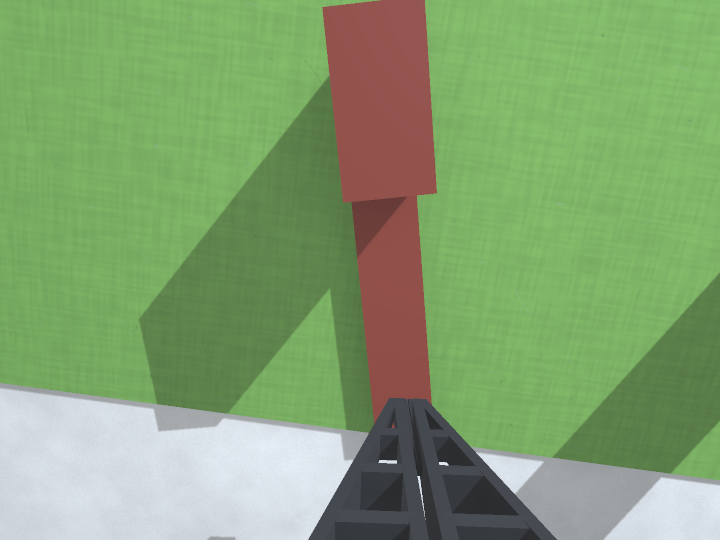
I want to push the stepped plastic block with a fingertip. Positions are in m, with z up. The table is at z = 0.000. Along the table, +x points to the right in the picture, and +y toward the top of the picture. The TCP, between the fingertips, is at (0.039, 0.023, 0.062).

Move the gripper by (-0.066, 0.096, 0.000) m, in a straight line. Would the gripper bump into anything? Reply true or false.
false

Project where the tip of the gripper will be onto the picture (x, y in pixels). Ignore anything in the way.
(180, 89)

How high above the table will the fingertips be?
0.062 m
